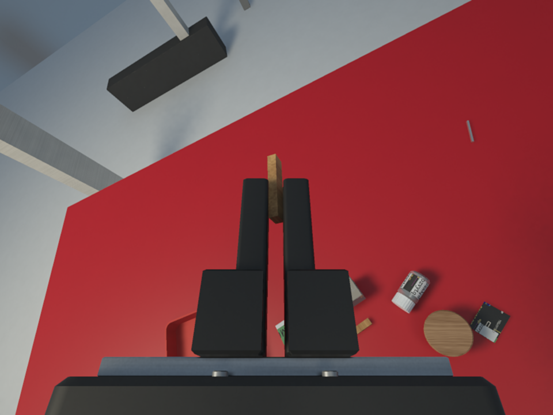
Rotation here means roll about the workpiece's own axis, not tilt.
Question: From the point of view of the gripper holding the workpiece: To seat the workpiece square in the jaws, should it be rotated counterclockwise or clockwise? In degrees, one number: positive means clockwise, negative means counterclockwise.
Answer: 24.0
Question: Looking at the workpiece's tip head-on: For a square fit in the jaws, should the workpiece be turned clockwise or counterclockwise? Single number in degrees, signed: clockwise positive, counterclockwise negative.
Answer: -24.0
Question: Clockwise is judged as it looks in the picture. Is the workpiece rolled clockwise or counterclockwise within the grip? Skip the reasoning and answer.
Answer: Counterclockwise
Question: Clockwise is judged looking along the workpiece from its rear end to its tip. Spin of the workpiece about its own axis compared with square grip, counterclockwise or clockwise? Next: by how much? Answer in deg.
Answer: Counterclockwise, 24.0 deg
